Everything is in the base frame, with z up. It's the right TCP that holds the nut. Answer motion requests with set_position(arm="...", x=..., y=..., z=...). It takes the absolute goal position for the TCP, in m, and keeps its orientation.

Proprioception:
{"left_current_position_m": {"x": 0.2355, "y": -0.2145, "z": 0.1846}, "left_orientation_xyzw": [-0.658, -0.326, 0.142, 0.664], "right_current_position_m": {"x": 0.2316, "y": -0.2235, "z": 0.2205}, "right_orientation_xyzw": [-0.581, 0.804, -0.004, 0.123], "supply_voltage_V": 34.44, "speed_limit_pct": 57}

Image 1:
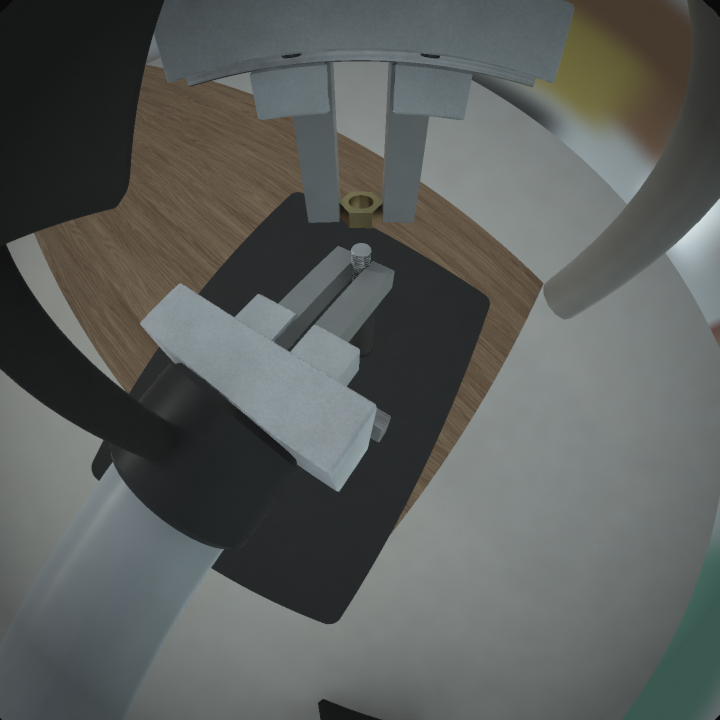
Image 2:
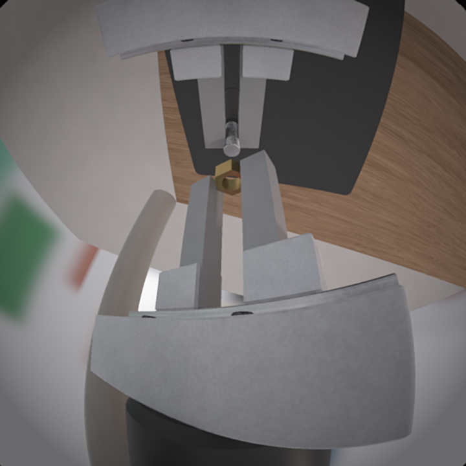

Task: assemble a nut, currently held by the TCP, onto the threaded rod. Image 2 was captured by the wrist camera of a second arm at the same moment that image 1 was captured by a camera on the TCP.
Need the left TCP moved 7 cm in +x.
set_position(arm="left", x=0.3055, y=-0.2145, z=0.1846)

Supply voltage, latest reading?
34.44 V
